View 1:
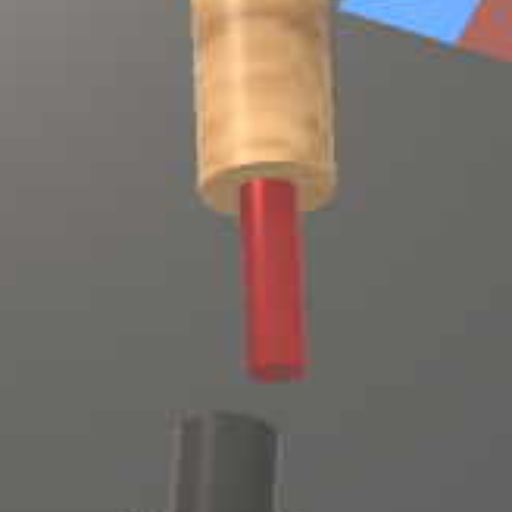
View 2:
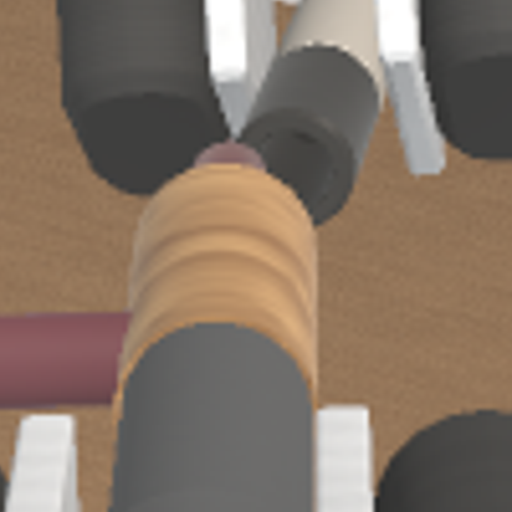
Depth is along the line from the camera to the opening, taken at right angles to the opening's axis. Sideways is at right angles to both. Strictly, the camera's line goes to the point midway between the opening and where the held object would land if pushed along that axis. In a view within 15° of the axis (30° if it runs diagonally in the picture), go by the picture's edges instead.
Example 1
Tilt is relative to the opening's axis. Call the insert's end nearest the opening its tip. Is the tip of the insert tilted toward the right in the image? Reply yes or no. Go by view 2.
no
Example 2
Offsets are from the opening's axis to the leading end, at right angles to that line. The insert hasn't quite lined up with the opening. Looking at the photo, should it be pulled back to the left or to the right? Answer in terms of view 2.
It should be pulled back to the right.
